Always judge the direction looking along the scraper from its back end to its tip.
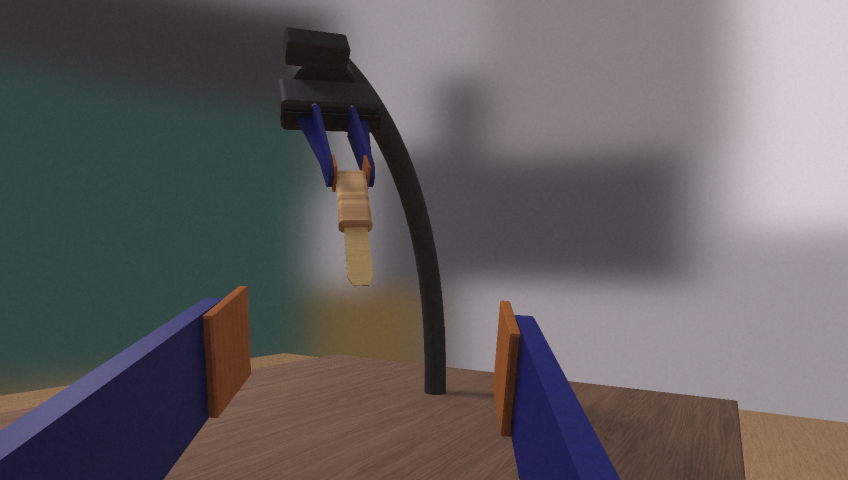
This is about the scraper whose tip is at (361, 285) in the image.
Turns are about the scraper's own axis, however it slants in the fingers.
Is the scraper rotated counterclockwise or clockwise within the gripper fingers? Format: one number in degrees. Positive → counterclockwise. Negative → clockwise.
-4
